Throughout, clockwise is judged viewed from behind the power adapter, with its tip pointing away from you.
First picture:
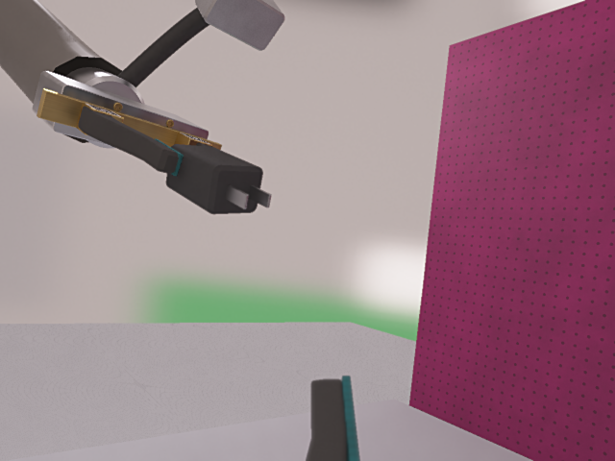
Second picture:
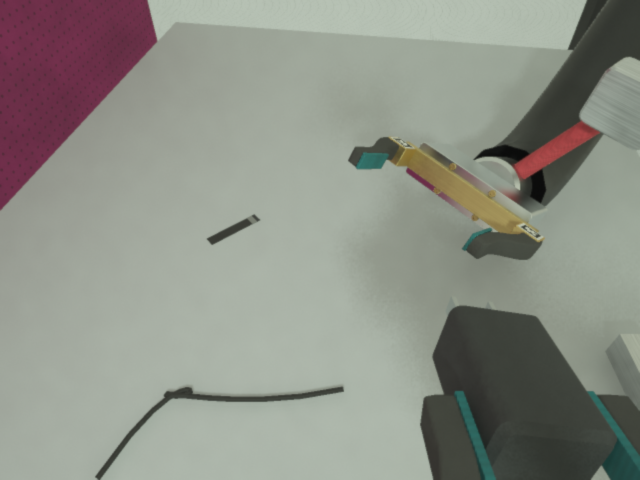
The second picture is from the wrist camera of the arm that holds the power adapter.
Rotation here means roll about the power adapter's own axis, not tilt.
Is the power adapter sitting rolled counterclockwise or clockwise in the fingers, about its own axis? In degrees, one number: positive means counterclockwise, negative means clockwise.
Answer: -10
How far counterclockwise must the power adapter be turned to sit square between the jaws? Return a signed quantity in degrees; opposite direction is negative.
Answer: 10
